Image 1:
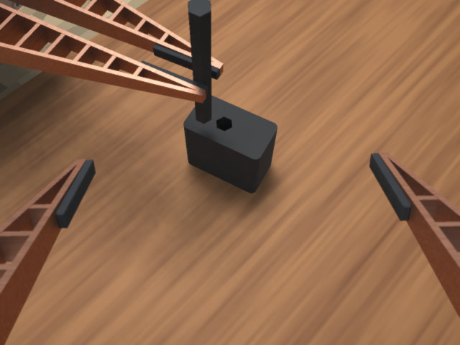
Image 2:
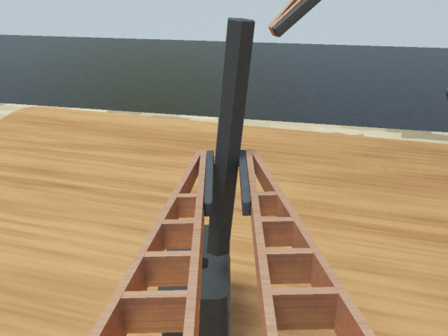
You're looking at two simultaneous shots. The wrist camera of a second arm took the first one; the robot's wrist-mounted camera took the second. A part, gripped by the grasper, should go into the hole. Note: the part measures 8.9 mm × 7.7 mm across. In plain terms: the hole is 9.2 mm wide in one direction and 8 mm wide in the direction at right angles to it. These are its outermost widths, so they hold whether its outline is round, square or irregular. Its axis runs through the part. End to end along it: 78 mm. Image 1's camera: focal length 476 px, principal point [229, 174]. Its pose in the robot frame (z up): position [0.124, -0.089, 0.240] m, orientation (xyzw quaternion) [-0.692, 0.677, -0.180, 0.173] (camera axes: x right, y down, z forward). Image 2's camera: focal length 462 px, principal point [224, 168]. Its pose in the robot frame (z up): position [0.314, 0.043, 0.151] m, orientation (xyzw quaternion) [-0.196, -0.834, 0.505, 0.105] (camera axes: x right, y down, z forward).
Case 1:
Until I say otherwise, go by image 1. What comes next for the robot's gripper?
Tilt the part's upper end 8 degrees to the far side, pivoting on its tip. Shift the part 10 mm right and 3 mm to the far side. Then guide it straight in.
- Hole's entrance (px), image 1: [224, 123]
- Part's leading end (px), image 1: [203, 116]
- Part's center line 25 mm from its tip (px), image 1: [202, 89]
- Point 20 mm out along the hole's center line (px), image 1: [224, 99]
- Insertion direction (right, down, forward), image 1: [-0.01, 0.48, 0.88]
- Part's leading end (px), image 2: [217, 249]
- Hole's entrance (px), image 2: [197, 263]
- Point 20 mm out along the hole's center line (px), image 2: [195, 219]
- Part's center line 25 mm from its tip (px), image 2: [224, 186]
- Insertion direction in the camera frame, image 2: [0.02, 0.88, 0.47]
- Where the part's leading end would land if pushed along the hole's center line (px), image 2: [218, 275]
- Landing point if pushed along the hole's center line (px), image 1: [204, 129]
